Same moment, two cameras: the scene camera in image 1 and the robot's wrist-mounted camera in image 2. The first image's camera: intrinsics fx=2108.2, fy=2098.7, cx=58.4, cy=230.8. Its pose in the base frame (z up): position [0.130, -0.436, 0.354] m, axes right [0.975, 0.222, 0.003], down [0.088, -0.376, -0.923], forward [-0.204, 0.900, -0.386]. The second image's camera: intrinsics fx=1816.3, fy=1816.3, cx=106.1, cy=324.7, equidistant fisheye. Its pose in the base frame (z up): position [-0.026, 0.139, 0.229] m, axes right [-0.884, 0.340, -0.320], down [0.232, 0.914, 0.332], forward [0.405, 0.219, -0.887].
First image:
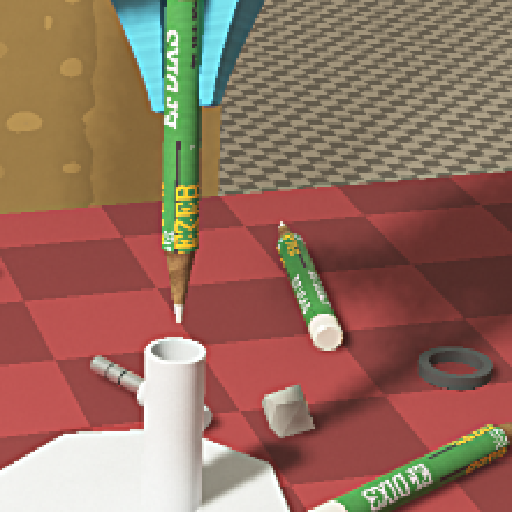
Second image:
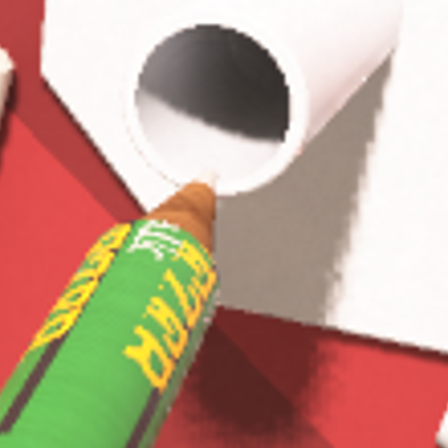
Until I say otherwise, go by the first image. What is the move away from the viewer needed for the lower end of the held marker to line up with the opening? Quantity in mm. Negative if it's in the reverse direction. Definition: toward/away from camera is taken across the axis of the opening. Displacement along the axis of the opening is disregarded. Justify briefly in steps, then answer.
The first image: leading end at [178, 322], opening at [175, 350]
The second image: leading end at [211, 173], opening at [212, 104]
Let g be the gap along the axis, d the offset away from the first image's camera, and s the offset to the right in the first image
s ≈ 0.9 mm
In the first image it looks 8.9 mm out along the axis: 0.9 g + 0.44 d = 8.9
In the second image it looks 5.1 mm across the axis (down is positive): 0.98 d - 0.21 s = 5.1
Solving: g = 7.3 mm, d = 5.4 mm
Answer: -5.4
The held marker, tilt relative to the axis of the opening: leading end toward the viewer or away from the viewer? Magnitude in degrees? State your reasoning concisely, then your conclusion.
If it were straight, the held marker would be seen about 65° from end-on
It's seen about 72° from end-on
Its tail end leans 72 - 65 = 7° away from the viewer, so its leading end points toward the viewer
Answer: Toward, 7°
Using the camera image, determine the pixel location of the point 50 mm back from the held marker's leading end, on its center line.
[181, 171]
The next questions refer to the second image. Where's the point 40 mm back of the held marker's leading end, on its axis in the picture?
[107, 365]
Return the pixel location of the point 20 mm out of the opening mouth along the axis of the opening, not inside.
[152, 153]
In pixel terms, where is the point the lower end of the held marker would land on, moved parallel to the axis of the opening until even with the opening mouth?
[230, 155]
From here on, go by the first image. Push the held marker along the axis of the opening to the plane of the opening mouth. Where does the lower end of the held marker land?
[178, 343]
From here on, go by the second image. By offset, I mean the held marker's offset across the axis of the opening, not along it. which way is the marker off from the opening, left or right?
right
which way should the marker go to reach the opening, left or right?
left
